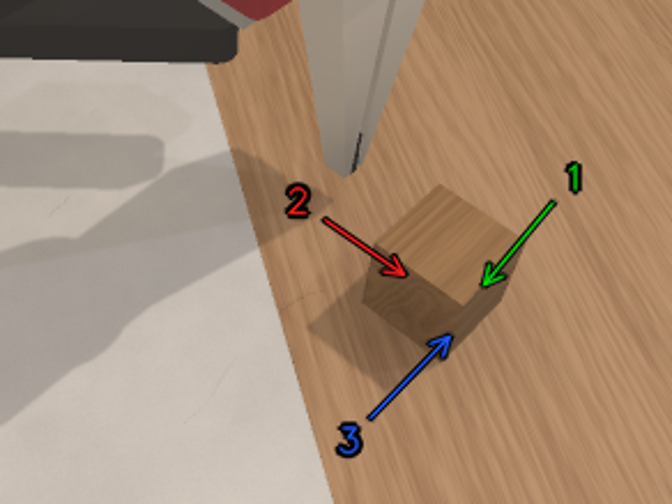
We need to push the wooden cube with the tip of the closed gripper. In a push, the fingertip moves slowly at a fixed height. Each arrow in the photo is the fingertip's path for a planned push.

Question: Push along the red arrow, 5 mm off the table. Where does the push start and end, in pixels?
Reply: From (325, 220) to (403, 274)

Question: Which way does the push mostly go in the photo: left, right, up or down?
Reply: right

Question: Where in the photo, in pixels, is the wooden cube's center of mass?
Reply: (440, 273)

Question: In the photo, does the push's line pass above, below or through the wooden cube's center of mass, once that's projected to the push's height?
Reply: Through it

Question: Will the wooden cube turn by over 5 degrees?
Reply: No.
